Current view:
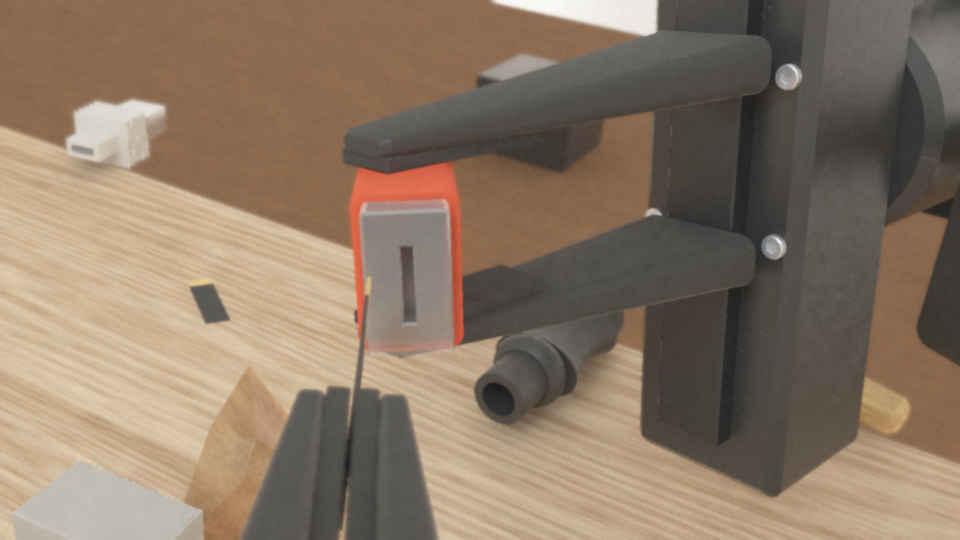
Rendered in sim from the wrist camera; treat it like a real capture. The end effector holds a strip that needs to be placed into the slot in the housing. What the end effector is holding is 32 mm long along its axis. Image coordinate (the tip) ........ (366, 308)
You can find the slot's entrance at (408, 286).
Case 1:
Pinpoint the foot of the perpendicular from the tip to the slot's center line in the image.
(408, 299)

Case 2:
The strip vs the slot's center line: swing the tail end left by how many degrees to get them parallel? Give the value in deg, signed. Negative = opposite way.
-1

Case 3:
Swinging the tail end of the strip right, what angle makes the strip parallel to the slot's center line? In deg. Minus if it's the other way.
+1

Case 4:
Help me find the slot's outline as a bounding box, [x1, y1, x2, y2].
[399, 247, 416, 323]

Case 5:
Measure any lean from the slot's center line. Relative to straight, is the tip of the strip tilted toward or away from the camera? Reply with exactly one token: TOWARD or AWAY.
TOWARD

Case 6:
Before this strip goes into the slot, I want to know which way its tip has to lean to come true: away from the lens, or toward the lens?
Away from the lens

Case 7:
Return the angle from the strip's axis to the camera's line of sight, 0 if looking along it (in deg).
34°

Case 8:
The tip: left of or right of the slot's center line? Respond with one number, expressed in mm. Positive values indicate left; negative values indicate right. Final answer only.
+5

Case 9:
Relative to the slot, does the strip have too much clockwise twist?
Yes.

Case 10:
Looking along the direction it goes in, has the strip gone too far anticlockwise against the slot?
No

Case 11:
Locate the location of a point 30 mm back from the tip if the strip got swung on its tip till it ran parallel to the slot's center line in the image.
(352, 424)

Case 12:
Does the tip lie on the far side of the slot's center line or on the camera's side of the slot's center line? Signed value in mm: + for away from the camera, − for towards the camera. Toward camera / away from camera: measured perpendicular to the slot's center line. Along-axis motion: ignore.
+2

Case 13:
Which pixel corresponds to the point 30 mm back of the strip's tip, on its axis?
(345, 477)
